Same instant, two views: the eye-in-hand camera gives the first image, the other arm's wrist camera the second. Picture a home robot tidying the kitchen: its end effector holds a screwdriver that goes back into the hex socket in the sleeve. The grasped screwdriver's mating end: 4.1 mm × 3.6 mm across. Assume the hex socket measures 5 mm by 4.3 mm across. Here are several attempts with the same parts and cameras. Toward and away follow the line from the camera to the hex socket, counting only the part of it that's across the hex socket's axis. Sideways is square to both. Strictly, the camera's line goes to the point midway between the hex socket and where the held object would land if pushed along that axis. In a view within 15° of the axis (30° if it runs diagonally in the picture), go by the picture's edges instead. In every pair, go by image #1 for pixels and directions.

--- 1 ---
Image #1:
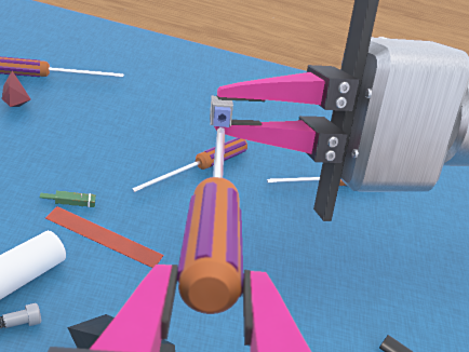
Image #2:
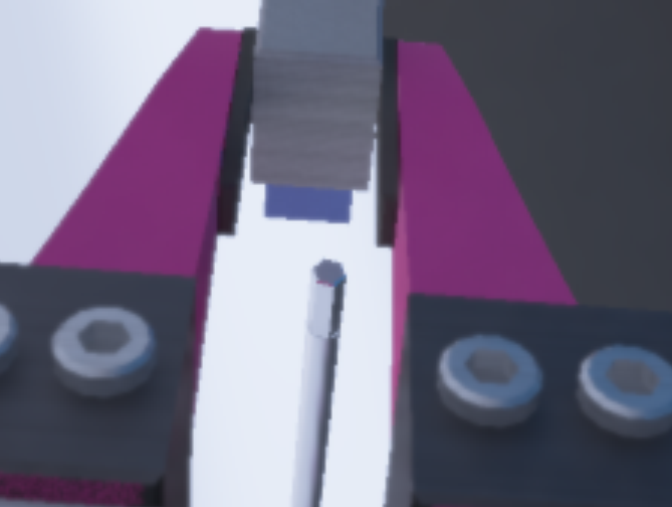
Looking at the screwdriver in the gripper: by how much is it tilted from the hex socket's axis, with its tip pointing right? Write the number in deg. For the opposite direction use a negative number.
3.2
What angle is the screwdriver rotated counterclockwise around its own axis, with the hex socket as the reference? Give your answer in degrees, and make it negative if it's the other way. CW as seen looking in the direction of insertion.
10.9
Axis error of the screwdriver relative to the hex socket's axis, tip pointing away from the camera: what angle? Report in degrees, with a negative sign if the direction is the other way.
1.0
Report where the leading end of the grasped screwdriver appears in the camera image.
[221, 131]
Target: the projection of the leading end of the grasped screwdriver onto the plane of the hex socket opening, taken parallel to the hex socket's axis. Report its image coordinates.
[220, 123]

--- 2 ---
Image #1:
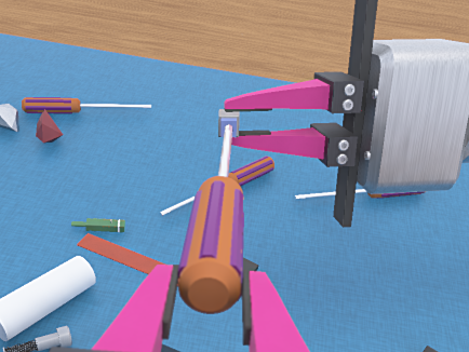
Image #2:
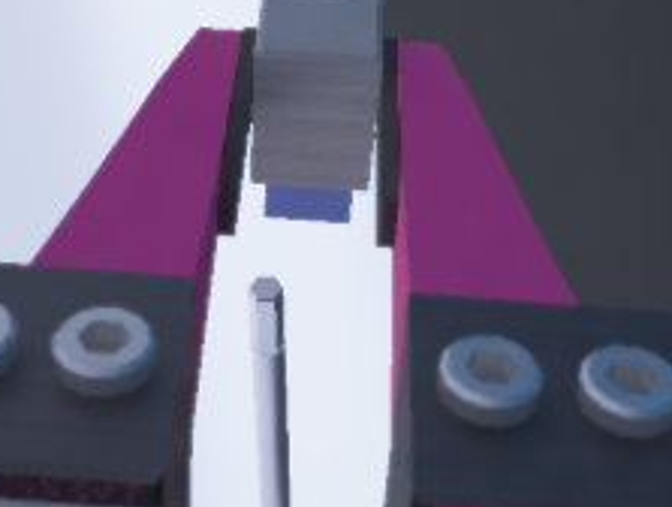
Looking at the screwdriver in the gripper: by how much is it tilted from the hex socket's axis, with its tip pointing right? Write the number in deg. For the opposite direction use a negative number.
1.6
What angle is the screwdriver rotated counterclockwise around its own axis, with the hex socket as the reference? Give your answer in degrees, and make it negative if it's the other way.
-3.7
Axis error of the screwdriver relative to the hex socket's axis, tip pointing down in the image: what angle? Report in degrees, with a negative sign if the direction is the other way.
-3.4
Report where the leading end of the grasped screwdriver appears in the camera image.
[228, 128]
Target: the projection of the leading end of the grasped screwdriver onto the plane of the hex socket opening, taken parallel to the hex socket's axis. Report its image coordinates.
[229, 121]

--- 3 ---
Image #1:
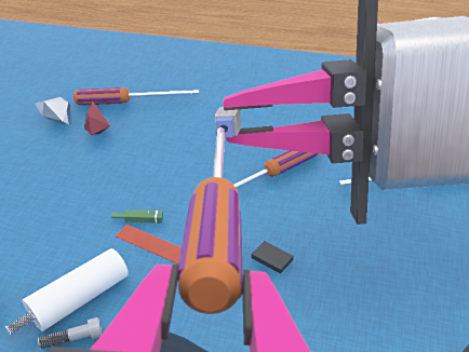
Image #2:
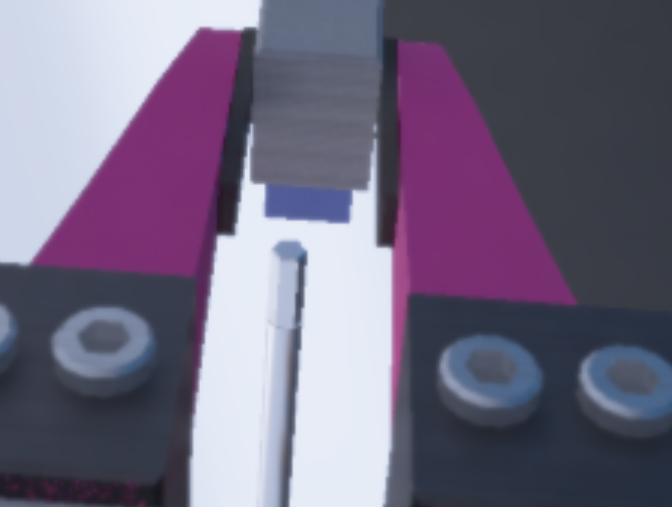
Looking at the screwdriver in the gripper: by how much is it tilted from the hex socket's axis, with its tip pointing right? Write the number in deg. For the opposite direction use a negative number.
-7.0
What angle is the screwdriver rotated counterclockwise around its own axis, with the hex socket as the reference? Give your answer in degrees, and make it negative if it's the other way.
-2.5
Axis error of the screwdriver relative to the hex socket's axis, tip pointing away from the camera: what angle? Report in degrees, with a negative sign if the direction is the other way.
4.4
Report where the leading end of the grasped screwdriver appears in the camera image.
[220, 131]
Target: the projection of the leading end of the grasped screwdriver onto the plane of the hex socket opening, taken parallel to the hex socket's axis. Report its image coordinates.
[223, 125]

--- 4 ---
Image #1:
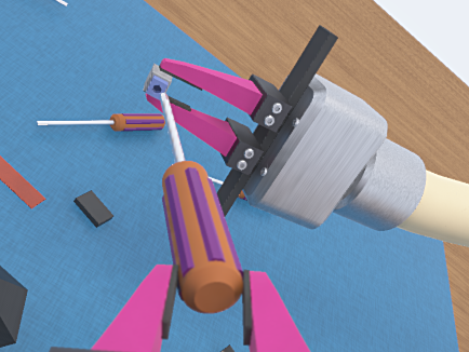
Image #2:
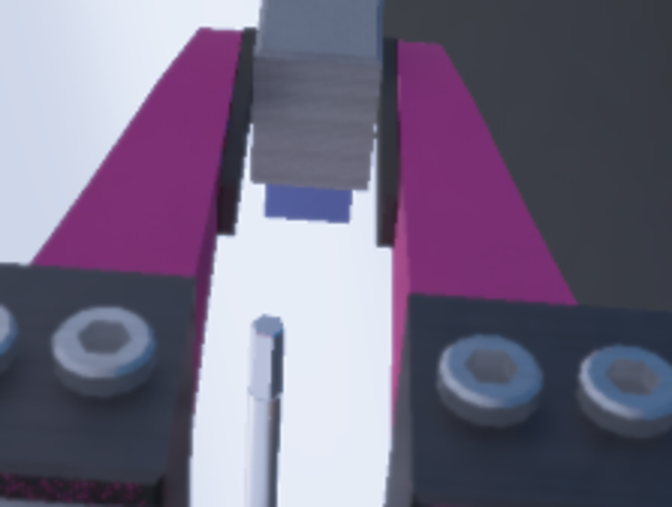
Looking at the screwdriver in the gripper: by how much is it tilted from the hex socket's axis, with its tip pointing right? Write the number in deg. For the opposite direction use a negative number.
-7.0
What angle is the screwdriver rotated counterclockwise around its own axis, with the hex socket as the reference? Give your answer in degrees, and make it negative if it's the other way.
11.2
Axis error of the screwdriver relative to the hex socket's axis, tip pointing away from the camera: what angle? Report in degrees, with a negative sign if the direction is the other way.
-3.2
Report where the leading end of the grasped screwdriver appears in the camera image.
[163, 96]
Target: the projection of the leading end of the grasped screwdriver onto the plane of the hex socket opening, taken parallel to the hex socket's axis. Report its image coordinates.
[164, 85]
